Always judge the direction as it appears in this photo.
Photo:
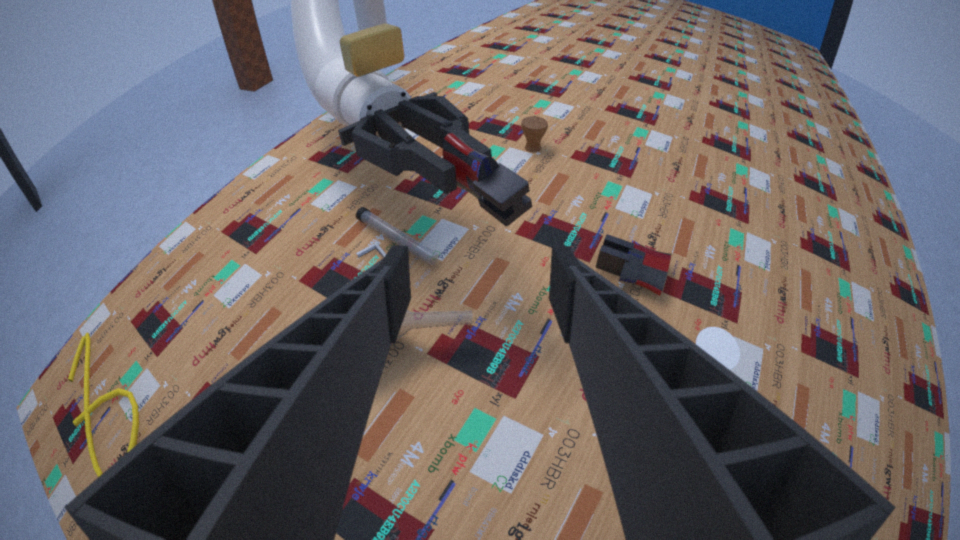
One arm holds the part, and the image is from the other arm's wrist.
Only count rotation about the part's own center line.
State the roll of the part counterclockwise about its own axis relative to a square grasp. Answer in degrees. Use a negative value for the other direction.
13
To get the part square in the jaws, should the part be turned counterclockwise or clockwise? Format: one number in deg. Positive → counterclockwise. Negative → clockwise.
-13
